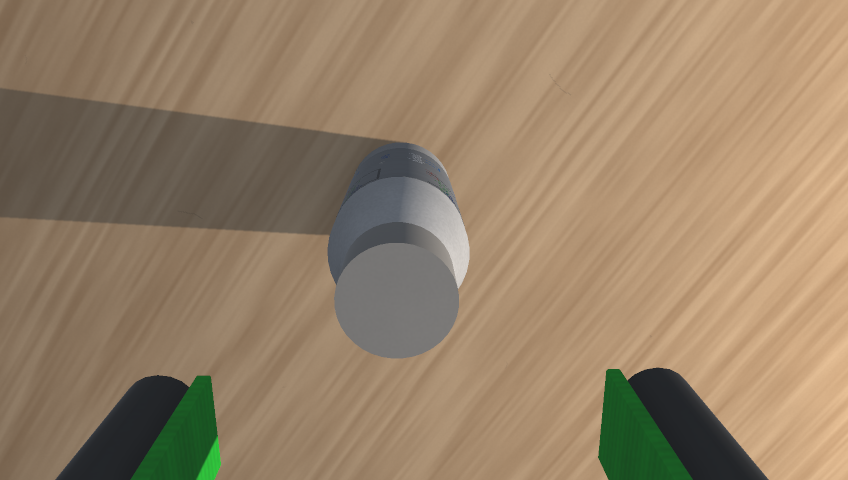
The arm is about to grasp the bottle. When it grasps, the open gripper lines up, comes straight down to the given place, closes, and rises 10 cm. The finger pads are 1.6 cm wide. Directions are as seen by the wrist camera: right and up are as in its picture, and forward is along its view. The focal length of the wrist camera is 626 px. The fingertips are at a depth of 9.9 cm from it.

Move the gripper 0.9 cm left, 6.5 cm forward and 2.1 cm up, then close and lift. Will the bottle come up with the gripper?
Yes

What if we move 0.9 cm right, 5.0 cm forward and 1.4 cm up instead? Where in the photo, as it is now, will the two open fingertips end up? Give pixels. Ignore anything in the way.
(322, 300) and (577, 297)

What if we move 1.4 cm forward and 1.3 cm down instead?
(244, 467) and (580, 461)
